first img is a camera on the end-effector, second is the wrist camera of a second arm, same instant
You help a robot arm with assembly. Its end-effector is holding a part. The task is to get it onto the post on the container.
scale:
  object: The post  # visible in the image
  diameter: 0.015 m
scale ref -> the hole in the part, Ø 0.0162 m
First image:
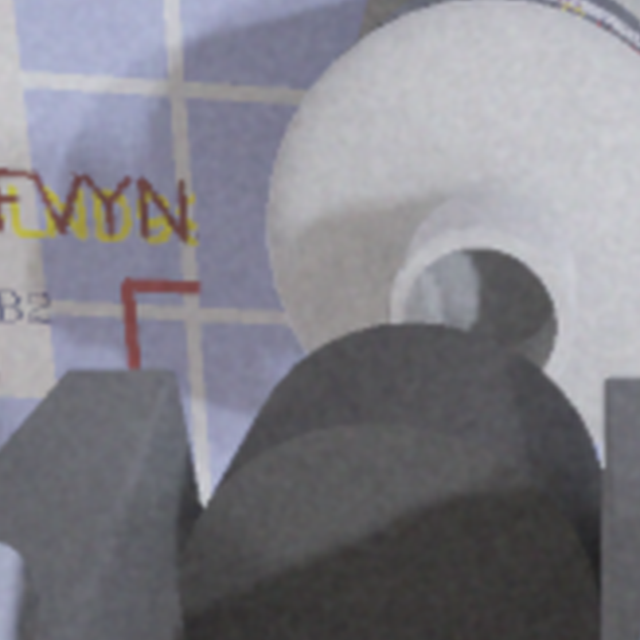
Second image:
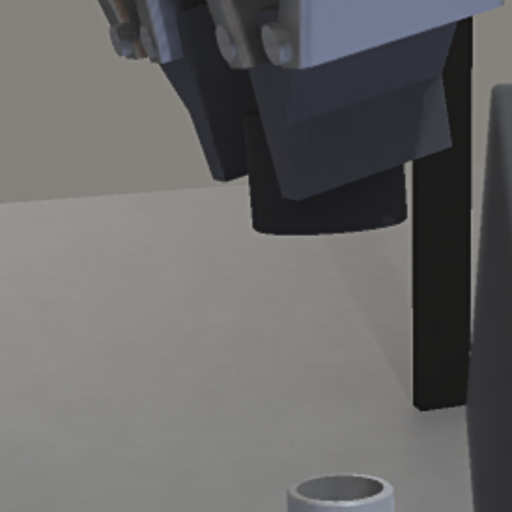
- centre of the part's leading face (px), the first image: (426, 495)
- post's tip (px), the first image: (480, 325)
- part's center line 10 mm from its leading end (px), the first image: (405, 572)
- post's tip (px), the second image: (340, 488)
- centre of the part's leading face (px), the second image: (330, 224)
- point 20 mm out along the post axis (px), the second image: (336, 348)
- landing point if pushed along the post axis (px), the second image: (337, 486)
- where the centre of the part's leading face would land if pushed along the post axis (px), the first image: (469, 325)

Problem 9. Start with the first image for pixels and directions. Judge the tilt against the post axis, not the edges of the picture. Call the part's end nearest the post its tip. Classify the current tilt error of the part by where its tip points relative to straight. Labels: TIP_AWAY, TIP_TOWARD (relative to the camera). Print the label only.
TIP_TOWARD

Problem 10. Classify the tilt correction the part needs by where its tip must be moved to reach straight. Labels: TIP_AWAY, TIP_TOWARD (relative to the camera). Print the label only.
TIP_AWAY

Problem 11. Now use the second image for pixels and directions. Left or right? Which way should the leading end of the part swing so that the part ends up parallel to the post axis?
left

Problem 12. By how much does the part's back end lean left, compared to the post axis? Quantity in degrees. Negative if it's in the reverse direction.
3
